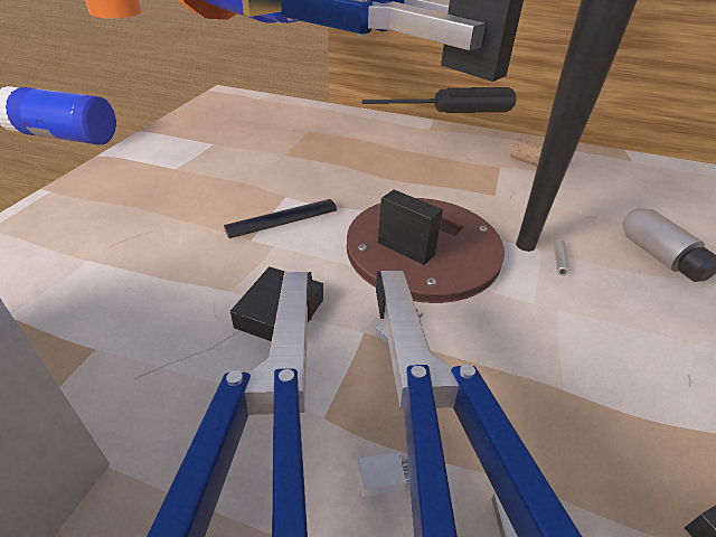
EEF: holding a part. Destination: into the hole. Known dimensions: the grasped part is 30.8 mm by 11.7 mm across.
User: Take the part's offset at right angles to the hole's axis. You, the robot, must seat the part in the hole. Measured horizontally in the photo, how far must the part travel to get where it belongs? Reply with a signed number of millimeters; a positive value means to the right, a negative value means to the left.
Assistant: -5.0 mm
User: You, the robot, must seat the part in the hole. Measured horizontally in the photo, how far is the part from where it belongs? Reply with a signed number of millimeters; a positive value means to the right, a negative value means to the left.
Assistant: +5.0 mm
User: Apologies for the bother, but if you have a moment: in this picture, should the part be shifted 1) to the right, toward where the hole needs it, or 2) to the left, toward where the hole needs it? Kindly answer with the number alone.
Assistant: 2
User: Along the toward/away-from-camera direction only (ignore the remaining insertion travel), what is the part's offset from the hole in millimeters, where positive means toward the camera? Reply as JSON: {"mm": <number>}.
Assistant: {"mm": -5.7}
